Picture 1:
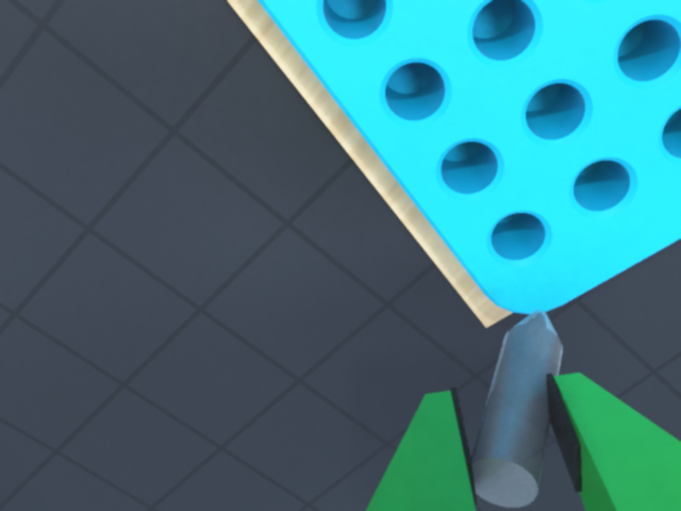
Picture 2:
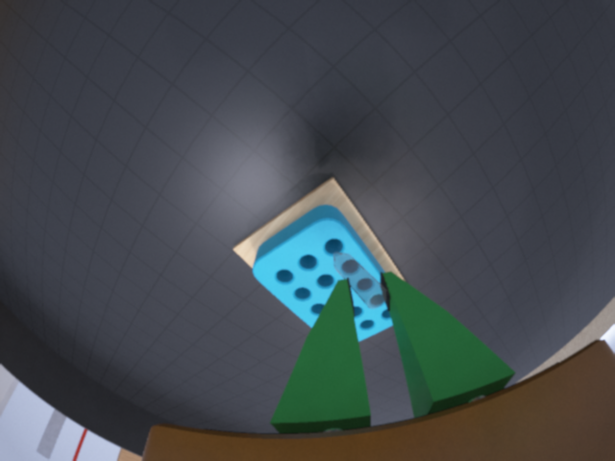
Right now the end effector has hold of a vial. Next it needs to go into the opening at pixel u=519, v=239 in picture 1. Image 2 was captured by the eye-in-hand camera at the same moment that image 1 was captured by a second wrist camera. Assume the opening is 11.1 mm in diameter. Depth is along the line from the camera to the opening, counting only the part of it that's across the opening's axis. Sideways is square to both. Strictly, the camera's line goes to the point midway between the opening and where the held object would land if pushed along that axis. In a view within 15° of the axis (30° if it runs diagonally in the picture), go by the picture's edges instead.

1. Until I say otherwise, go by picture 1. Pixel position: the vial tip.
(539, 315)
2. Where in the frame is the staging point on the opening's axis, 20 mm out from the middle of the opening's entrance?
(542, 292)
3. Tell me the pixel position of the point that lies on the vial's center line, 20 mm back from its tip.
(523, 387)
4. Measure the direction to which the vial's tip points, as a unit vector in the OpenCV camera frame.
[0.35, -0.54, 0.77]
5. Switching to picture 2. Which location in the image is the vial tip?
(335, 254)
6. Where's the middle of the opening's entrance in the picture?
(334, 247)
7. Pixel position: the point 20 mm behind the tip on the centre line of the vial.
(353, 273)
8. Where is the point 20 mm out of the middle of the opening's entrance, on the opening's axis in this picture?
(337, 268)
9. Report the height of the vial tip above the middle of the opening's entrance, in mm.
17.1
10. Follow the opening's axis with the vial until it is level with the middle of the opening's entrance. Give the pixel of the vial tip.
(332, 237)
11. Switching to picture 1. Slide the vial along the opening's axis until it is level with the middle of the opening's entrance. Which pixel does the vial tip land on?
(520, 268)
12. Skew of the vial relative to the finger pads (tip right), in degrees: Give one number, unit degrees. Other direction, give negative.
20.8
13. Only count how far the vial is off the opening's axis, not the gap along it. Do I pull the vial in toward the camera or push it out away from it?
Pull it in toward the camera, 6.7 mm.
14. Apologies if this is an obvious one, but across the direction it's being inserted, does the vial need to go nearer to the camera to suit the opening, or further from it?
nearer
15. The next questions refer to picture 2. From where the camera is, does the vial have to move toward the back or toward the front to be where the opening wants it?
back
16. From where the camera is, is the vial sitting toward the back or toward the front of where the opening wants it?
front
